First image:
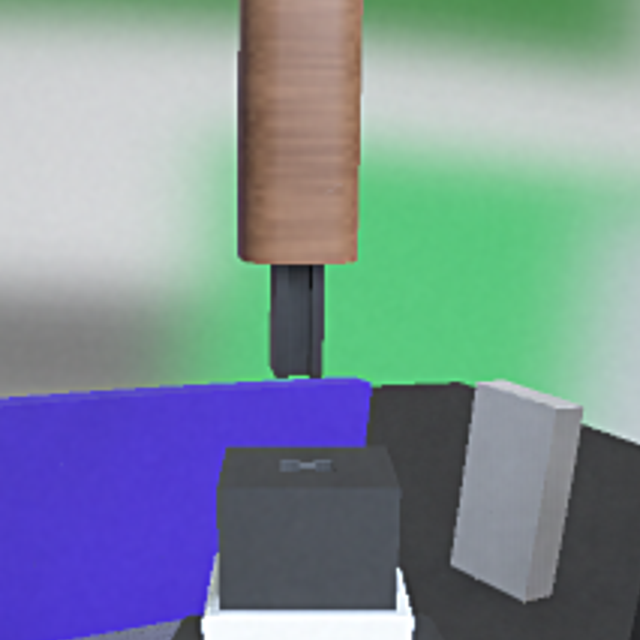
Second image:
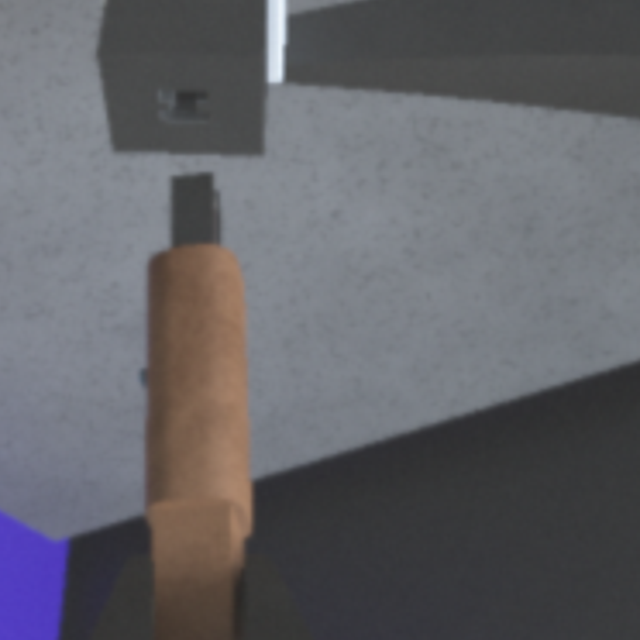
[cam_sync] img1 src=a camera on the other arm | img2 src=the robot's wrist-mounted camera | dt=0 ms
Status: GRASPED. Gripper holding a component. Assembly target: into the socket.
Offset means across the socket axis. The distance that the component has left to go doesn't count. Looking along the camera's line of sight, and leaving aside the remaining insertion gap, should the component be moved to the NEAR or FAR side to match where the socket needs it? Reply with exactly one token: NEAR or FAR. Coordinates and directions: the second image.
NEAR
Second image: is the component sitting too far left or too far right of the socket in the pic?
too far right
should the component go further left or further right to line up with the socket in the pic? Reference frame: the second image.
further left
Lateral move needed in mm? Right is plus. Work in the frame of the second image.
-2.2 mm
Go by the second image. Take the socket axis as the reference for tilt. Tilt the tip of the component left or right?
Right
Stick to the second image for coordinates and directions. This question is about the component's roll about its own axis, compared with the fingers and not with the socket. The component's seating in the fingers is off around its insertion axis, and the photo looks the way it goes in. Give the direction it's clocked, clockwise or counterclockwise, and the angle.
counterclockwise, 11°
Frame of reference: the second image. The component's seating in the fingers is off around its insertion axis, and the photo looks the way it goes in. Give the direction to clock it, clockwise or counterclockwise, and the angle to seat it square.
clockwise, 11°
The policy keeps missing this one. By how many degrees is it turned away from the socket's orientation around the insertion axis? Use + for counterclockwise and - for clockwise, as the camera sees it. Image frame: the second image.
8°
